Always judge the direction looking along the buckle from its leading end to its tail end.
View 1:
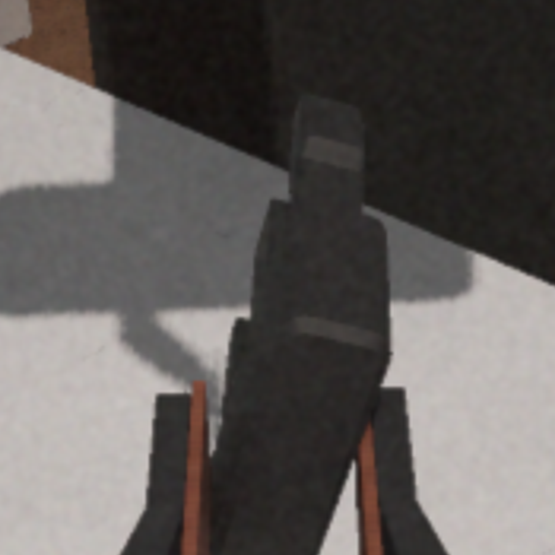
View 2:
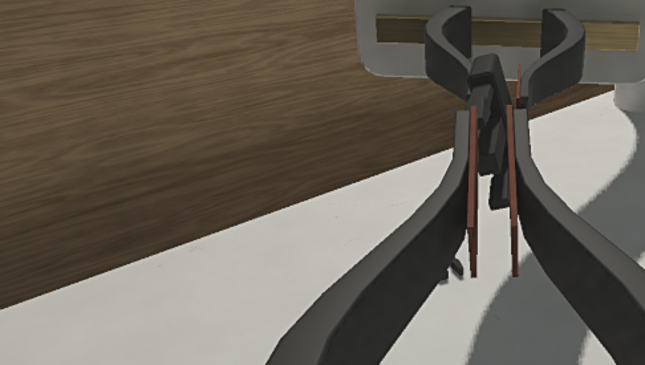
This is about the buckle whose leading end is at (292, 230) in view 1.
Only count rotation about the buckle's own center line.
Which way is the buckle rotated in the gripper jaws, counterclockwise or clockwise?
Counterclockwise
